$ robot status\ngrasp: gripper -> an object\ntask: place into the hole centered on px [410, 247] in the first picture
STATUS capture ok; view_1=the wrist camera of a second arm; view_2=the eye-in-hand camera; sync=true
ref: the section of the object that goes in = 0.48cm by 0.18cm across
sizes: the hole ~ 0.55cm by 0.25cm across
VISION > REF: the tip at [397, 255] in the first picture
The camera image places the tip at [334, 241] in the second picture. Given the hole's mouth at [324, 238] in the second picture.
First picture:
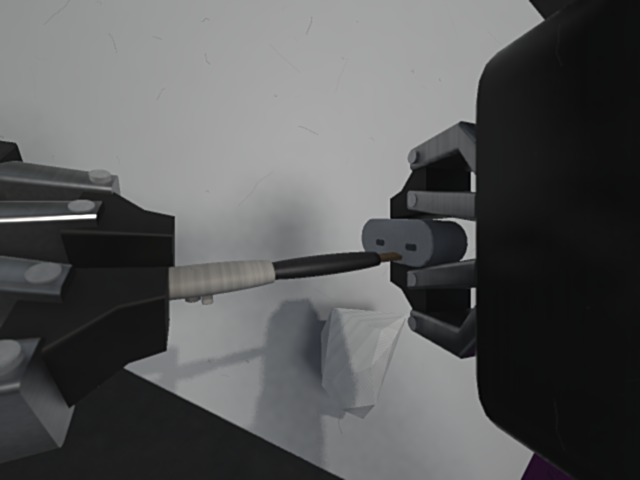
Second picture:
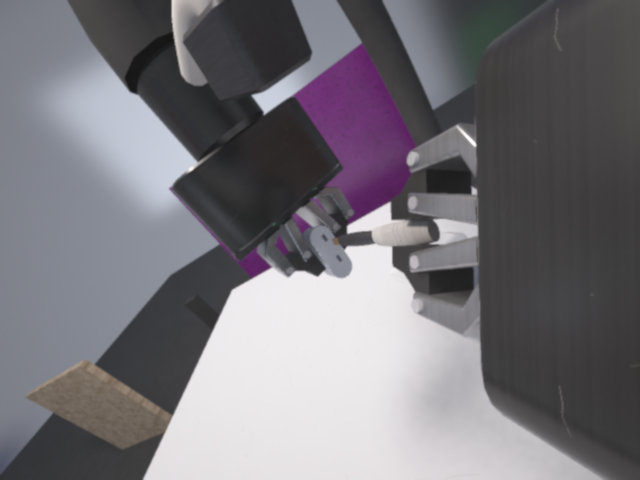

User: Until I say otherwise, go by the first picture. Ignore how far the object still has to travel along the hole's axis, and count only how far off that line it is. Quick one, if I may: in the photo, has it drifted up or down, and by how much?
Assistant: Down, 3 mm
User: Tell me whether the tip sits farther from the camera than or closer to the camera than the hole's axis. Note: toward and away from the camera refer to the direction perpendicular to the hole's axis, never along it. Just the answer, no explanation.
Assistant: Farther
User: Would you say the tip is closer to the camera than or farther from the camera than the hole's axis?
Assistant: Farther
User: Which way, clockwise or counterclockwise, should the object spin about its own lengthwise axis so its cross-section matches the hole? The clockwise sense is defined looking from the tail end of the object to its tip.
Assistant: Counterclockwise
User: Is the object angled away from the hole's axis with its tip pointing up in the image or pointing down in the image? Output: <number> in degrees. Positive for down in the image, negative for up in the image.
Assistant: -4
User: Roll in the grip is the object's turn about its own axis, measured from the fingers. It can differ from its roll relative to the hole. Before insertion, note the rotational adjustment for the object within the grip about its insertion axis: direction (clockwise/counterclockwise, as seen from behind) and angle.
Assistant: Clockwise, 22°
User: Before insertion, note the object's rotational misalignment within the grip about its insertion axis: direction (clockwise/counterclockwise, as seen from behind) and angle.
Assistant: Counterclockwise, 22°
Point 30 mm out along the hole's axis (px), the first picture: [333, 249]
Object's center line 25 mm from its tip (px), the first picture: [337, 263]
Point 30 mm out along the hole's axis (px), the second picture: [345, 236]
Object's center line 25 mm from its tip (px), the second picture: [354, 239]
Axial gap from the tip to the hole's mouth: 0 mm
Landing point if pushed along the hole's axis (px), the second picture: [334, 241]
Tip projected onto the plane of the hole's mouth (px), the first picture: [398, 255]
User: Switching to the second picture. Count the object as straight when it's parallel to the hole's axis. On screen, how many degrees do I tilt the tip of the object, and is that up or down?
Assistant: 2°, up
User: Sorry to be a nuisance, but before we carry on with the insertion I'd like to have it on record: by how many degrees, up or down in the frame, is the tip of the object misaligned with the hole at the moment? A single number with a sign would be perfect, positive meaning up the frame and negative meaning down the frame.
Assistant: -2°
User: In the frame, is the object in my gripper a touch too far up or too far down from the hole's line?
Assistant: down
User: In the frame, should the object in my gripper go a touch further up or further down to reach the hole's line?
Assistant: up
